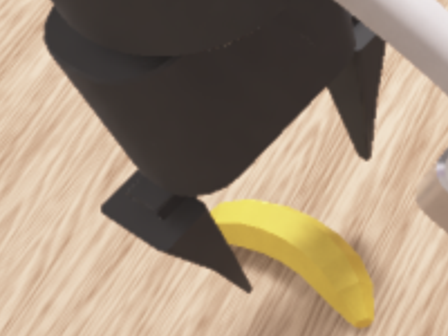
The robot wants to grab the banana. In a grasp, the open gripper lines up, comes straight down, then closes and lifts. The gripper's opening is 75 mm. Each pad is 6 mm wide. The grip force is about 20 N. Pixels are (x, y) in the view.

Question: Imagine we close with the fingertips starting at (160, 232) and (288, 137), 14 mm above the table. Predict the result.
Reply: The fingers miss it, and close on air.
